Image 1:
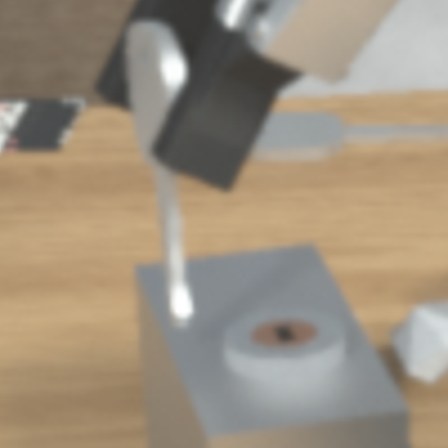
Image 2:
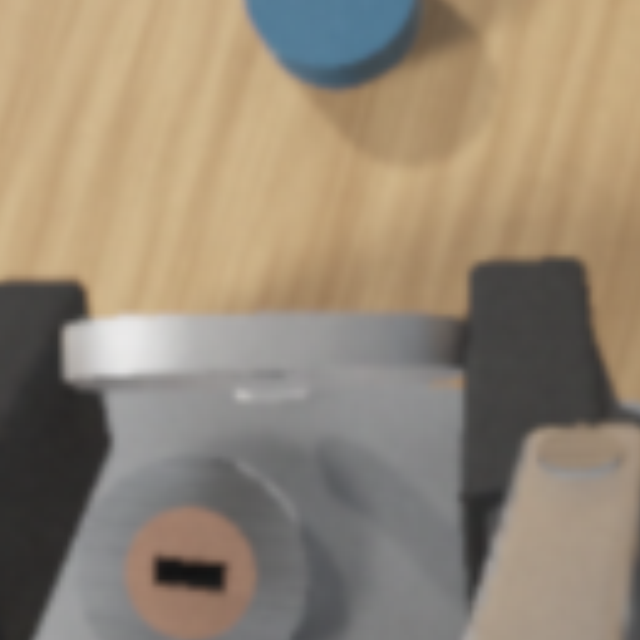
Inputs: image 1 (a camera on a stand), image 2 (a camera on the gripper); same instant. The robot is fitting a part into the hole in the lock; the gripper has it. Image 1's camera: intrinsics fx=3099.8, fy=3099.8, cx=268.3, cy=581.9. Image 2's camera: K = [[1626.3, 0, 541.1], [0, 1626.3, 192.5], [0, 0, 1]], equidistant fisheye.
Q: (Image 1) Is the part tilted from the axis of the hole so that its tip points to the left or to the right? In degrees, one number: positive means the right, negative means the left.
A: 2
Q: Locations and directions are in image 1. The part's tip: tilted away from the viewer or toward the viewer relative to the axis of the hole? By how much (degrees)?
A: 9° toward
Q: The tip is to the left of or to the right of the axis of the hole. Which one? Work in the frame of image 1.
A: Left
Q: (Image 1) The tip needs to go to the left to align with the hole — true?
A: No
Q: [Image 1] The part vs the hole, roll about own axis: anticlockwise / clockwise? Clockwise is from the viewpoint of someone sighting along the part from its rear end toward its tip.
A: Anticlockwise
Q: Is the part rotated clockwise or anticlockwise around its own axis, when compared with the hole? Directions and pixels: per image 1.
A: Anticlockwise
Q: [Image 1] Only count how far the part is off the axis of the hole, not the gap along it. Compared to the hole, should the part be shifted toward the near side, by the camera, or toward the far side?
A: Toward the near side, 3.1 mm.
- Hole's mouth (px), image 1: x=284, y=333
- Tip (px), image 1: x=180, y=326
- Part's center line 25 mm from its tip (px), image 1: x=167, y=192
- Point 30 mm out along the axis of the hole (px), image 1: x=275, y=179
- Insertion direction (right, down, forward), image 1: [0.05, 0.88, 0.48]
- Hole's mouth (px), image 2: x=189, y=574
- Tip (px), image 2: x=268, y=388
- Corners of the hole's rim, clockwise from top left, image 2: x=154, y=554, x=228, y=562, x=225, y=594, x=151, y=585
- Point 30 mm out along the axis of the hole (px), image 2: x=105, y=592
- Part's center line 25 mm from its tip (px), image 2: x=267, y=371
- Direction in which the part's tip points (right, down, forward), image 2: [-0.16, 0.17, 0.97]
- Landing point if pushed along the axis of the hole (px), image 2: x=270, y=389
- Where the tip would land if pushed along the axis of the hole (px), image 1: x=181, y=333
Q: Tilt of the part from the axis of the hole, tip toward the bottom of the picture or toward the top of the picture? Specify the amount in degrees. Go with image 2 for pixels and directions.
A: 1° up
